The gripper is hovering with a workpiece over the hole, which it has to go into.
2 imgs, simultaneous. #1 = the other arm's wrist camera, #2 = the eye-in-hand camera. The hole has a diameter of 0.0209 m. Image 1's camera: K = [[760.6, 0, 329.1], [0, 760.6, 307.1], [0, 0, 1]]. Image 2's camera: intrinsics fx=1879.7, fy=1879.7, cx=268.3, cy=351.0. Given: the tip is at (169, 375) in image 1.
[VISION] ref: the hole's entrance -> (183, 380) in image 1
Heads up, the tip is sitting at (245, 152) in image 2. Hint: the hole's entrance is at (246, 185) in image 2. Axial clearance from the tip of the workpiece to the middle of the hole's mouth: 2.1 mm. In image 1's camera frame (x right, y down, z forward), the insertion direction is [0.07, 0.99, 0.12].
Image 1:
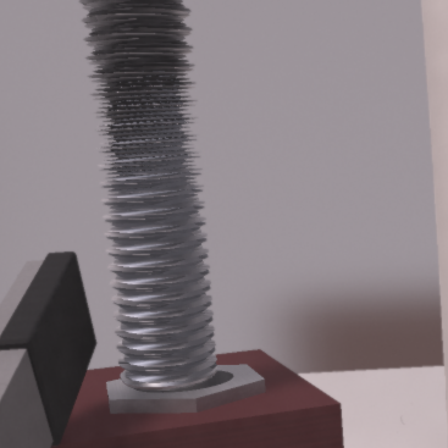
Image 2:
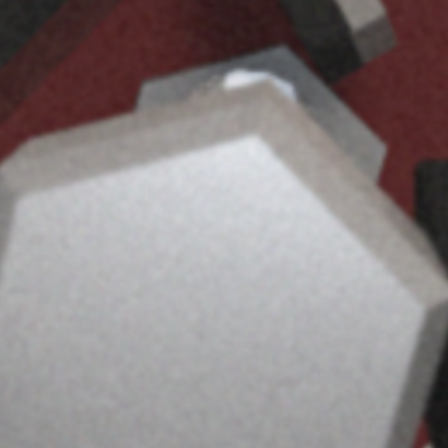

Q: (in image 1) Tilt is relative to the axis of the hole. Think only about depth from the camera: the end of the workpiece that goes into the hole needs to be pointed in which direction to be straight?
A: Toward the camera

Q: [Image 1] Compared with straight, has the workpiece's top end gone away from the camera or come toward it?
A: Toward

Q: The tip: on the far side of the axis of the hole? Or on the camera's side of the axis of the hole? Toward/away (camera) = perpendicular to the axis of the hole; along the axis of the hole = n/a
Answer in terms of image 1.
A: Camera's side

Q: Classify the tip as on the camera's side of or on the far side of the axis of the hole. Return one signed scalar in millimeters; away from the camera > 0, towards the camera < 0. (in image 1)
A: -3.8
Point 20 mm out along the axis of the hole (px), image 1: (174, 285)
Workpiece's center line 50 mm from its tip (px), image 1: (146, 123)
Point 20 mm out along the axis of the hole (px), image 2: (254, 227)
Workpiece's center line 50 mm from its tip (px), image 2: (228, 221)
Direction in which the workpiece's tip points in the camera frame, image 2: [0.02, -0.23, 0.97]
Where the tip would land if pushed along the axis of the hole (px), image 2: (244, 148)
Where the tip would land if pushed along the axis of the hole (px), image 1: (170, 385)
